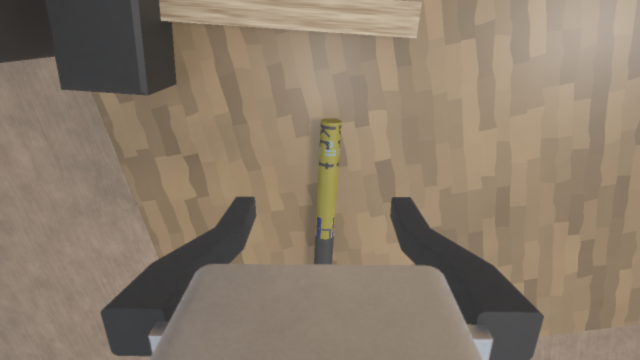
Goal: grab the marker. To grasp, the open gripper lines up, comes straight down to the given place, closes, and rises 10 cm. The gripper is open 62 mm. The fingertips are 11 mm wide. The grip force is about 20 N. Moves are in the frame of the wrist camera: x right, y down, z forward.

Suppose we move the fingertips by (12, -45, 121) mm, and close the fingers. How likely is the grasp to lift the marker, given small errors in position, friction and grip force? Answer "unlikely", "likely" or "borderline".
borderline

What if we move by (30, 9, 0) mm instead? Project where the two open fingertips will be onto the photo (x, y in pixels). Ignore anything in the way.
(319, 225) and (455, 226)

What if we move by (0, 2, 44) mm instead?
(269, 205) and (376, 205)

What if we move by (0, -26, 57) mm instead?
(271, 158) and (373, 158)

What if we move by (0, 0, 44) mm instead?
(268, 201) and (376, 202)
